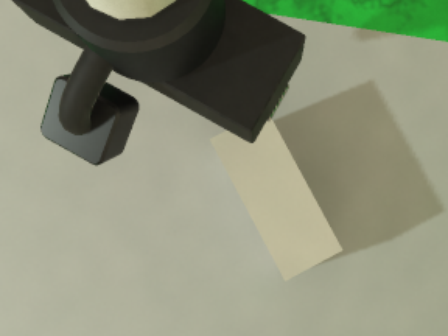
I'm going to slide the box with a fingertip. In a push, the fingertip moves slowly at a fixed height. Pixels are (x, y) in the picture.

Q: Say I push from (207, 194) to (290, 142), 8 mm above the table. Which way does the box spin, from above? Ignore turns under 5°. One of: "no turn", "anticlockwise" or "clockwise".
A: clockwise
